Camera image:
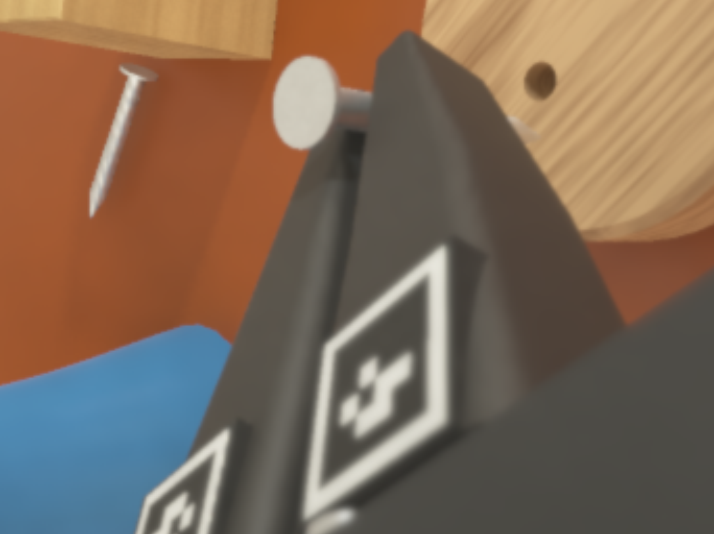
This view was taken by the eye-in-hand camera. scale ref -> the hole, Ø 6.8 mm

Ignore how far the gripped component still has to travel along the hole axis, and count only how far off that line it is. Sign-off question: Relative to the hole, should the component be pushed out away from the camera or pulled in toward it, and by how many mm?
Out away from the camera, 9 mm
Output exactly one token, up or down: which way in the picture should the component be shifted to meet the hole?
up
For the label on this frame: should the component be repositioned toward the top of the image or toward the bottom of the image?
Top
